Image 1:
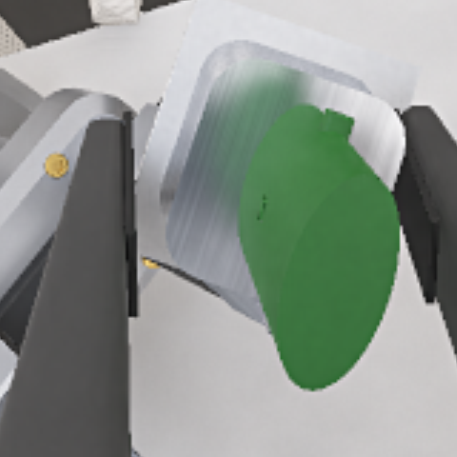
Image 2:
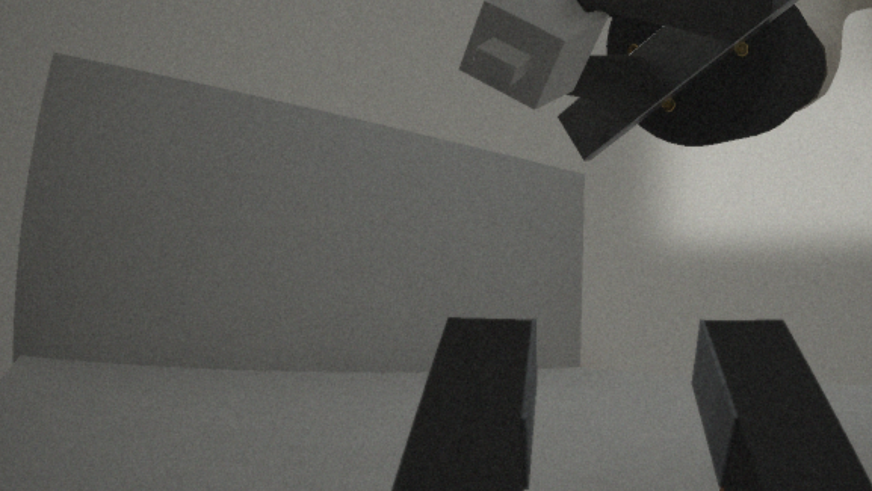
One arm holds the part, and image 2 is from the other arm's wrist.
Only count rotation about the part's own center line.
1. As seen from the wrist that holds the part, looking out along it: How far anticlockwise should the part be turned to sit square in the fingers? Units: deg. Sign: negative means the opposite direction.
21
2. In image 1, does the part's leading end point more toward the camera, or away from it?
Away
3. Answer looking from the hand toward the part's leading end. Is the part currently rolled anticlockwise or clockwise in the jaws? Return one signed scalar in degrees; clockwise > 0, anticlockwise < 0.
21
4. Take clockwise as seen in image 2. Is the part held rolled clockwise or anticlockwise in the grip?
Anticlockwise
